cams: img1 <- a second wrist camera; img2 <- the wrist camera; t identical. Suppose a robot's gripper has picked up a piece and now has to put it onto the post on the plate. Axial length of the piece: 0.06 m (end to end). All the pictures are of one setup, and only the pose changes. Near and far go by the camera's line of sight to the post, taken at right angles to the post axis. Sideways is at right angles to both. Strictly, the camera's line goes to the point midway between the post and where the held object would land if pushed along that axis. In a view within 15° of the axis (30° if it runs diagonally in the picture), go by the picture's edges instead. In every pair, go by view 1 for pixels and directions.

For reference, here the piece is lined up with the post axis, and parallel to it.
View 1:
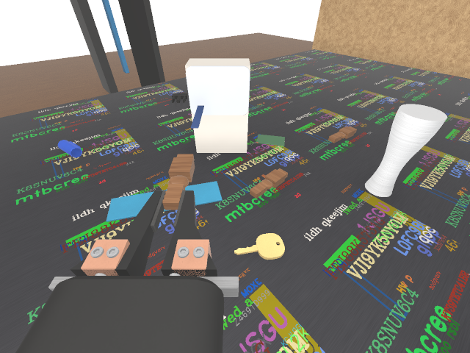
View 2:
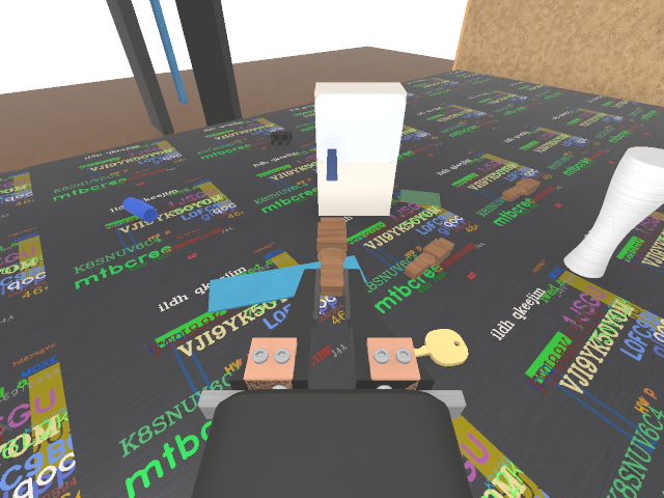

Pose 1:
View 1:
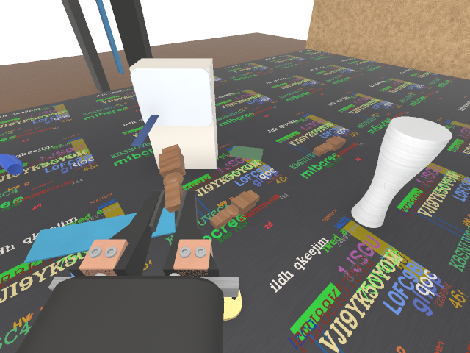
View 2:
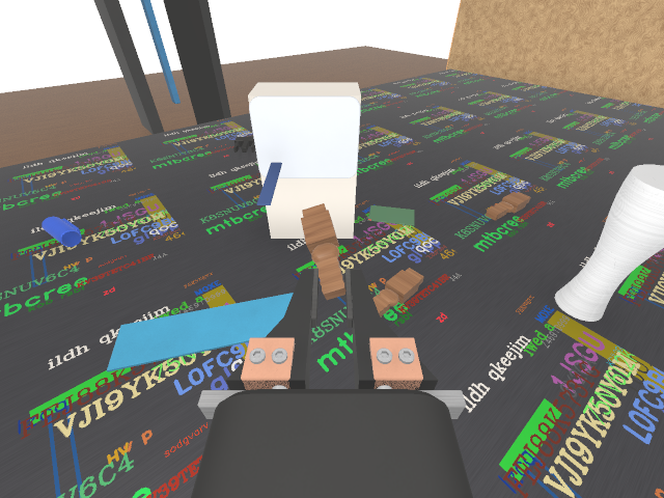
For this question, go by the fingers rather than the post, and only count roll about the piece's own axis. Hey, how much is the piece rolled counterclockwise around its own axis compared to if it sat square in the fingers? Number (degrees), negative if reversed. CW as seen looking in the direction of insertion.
+13
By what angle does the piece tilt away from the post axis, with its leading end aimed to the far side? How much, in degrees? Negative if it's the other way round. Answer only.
-4
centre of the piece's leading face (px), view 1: (171, 148)
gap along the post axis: 5 mm

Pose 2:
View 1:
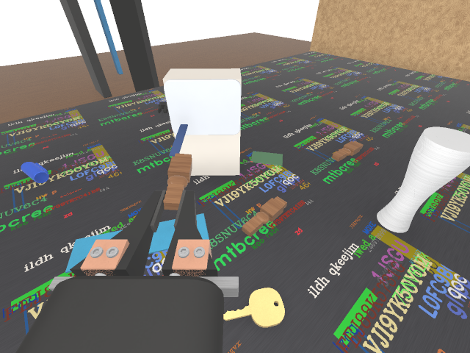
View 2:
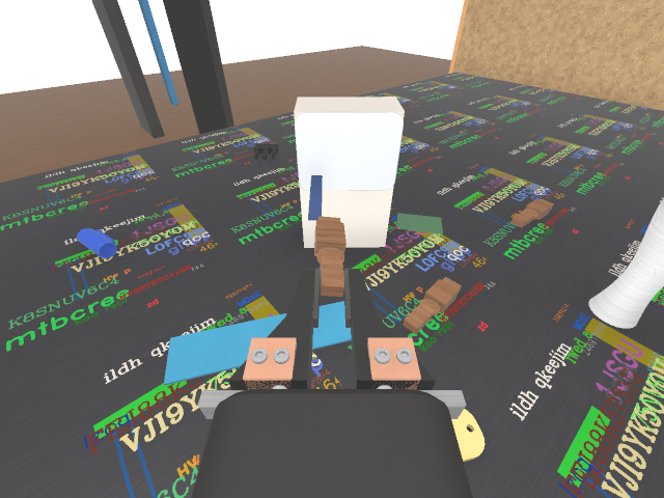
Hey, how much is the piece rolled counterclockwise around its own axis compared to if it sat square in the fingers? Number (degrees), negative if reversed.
-8
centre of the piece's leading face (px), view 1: (183, 156)
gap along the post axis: 1 mm

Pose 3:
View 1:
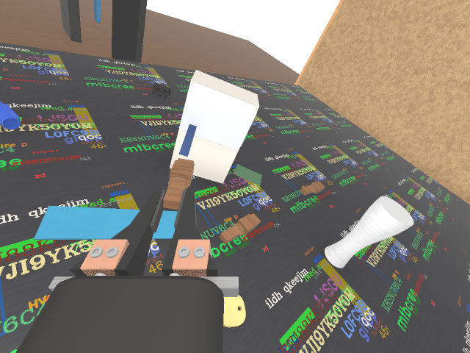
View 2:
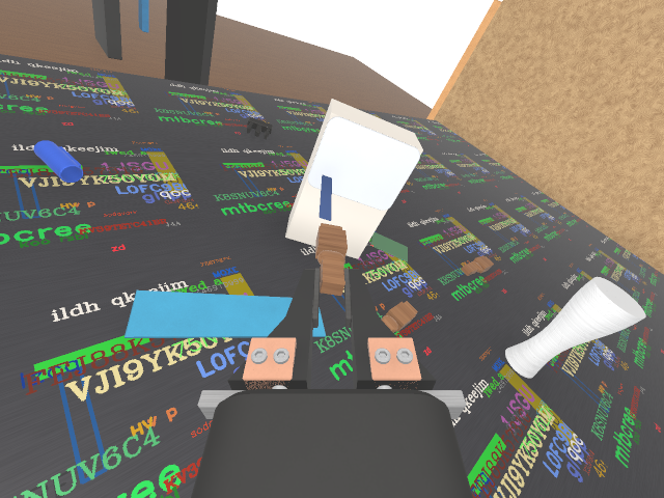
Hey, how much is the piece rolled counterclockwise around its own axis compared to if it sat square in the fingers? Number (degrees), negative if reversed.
-12
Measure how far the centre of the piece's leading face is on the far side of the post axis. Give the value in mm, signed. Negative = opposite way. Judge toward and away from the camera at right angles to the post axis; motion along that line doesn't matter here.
0
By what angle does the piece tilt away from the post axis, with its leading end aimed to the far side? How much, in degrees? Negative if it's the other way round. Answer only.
+8
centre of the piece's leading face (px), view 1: (185, 162)
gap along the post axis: 10 mm
